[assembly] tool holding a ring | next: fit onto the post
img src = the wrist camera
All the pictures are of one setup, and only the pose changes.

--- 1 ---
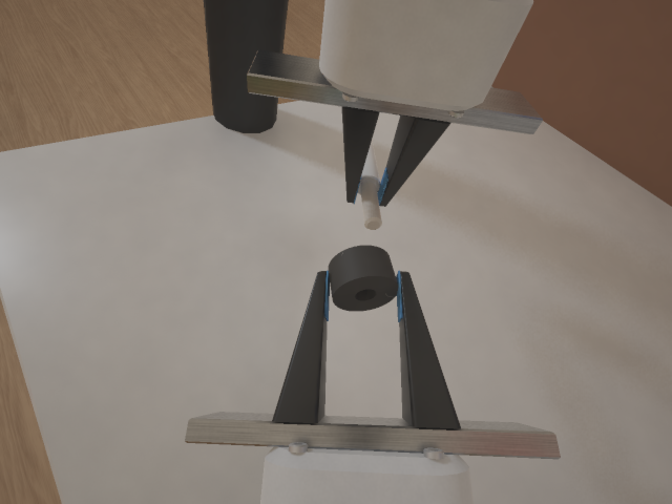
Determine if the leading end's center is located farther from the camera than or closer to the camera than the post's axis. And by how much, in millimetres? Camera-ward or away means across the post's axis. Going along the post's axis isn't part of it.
1.9 mm farther
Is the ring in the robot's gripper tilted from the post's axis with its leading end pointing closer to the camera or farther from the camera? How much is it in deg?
5° closer
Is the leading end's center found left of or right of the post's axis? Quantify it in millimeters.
7.2 mm left
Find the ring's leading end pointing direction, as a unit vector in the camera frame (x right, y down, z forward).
[-0.13, -0.78, 0.62]

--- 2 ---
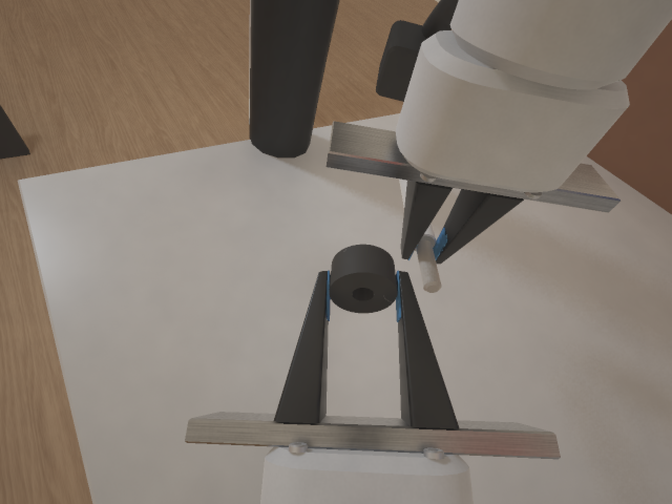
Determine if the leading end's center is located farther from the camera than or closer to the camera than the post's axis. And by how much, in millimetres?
19.3 mm closer
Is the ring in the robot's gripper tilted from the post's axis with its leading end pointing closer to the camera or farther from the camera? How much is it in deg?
0°
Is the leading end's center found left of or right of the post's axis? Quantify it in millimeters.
25.2 mm left
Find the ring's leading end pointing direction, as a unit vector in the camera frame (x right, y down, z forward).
[0.05, -0.71, 0.70]

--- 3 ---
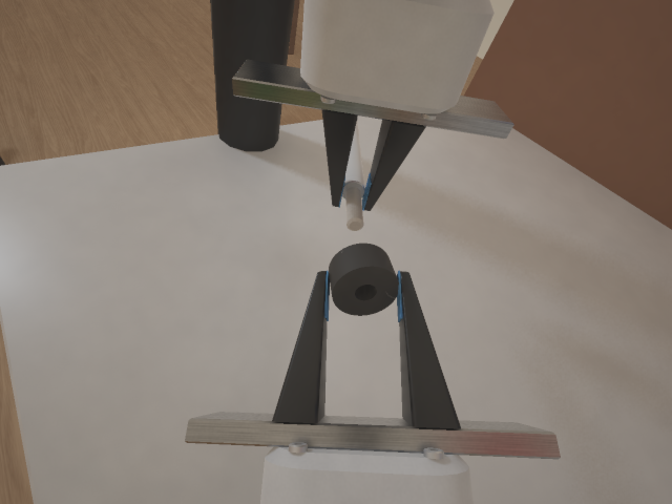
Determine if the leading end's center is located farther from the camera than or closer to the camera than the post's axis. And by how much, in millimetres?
3.5 mm farther
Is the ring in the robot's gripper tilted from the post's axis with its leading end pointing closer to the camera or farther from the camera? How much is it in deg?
5° farther
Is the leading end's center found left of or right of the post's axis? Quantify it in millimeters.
0.5 mm right
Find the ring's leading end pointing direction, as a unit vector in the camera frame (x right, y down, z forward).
[-0.11, -0.60, 0.79]

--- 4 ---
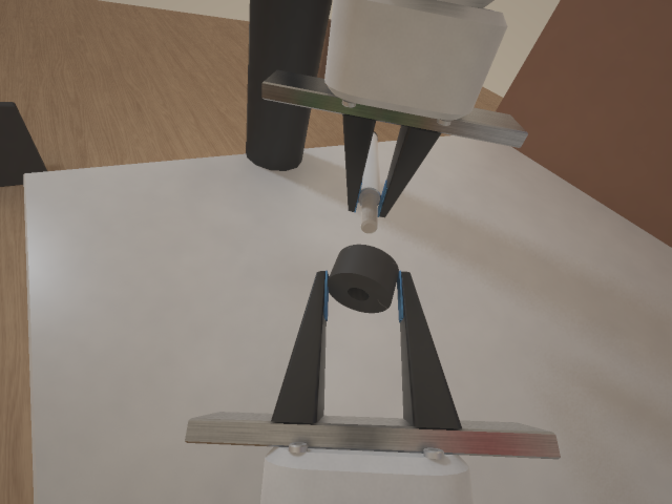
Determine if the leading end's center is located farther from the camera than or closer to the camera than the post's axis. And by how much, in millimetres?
1.6 mm farther
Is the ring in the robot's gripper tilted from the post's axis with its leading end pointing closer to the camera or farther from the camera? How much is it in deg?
11° closer
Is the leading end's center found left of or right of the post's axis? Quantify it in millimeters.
0.5 mm left
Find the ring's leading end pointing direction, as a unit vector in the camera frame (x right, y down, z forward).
[0.31, -0.73, 0.61]

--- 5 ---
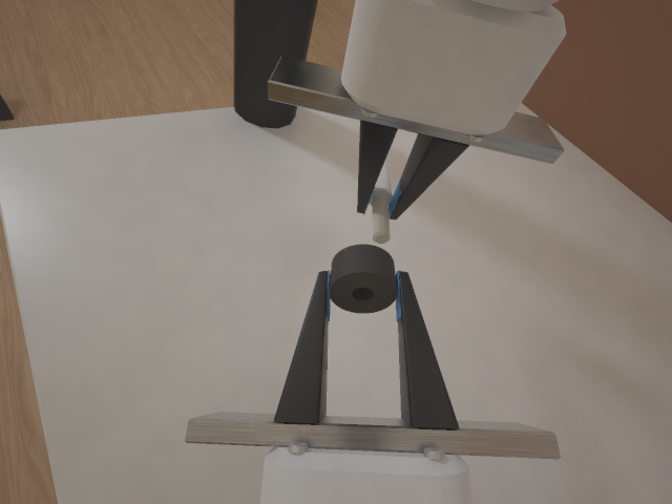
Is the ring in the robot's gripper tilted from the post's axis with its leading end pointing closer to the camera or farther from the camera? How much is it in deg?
3° farther
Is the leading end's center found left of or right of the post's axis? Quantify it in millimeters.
7.3 mm left
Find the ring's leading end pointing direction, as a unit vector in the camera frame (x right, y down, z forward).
[0.05, -0.71, 0.70]
